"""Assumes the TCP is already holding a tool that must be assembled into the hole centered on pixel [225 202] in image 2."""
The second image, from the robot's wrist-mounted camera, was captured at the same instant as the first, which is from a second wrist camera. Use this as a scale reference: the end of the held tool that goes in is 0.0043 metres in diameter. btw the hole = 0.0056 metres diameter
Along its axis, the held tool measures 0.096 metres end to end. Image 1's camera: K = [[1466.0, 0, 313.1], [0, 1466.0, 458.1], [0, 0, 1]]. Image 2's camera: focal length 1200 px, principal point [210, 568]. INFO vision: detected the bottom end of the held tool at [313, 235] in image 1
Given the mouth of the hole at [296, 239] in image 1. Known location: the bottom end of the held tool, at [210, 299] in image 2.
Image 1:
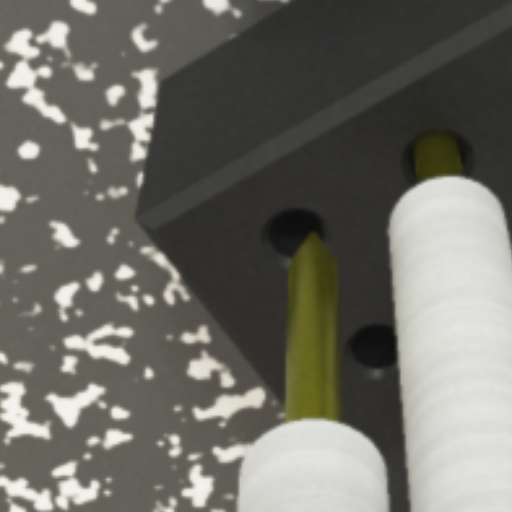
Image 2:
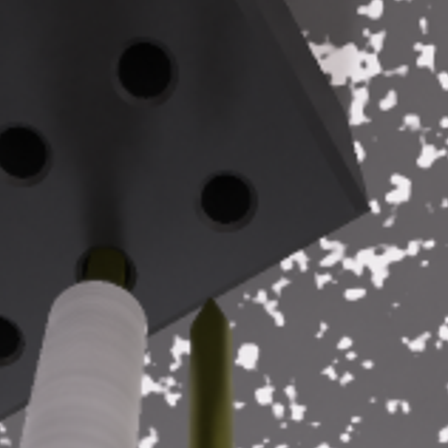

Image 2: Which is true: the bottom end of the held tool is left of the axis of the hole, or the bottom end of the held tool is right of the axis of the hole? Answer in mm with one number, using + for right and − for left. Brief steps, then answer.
Tip at [210, 299], hole at [225, 202]
Gap along the axis ≈ 10.5 mm
Pushed straight in, it lands at [210, 257]
Its miss has a component of 15.7 px left
Scale that way ≈ 8.92 px/mm
Offset = 15.7 / 8.92 = 1.8 mm
=> -1.8

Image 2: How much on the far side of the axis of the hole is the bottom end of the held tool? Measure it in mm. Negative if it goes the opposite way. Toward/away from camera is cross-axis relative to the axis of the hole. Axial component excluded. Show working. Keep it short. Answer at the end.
Image 2: tip at [210, 299], hole at [225, 202]
Image 1: tip at [313, 235], hole at [296, 239]
Let g be the gap along the axis, d the offset away from image 2's camera, and s the offset to the right in image 2
s ≈ -1.8 mm
In image 2 it looks 10.0 mm out along the axis: 0.37 g + 0.93 d + 0.02 s = 10.0
In image 1 it looks -0.4 mm out along the axis: 0.51 g - 0.86 d + 0.03 s = -0.4
Solving: g = 10.5 mm, d = 6.6 mm
=> 6.6

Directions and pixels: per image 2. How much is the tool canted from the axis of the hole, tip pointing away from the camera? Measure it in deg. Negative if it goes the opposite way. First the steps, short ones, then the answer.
Tip at [210, 299]
20 mm back along its center line: [210, 406]
If it were straight, that would be at [211, 396]
The difference has a component of 9.9 px farther from the camera
At about 9.17 px/mm, that's 9.9 / 9.17 = 1.1 mm
Its tail end leans asin(1.1 / 20) = 3° that way, so its tip points closer to the camera
=> -3

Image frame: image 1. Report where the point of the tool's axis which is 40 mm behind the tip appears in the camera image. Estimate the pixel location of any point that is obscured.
[313, 499]

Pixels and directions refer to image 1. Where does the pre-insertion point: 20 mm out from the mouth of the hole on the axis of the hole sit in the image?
[294, 353]

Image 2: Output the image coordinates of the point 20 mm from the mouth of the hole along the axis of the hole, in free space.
[228, 282]

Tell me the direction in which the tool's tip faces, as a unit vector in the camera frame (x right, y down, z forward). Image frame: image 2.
[0.00, -0.67, 0.74]

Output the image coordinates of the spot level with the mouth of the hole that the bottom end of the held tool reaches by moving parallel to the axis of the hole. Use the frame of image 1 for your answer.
[313, 180]

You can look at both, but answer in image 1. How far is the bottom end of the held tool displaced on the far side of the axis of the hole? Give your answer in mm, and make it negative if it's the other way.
-6.6

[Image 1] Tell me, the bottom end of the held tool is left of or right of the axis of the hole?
right

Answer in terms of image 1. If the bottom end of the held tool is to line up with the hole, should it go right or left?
left
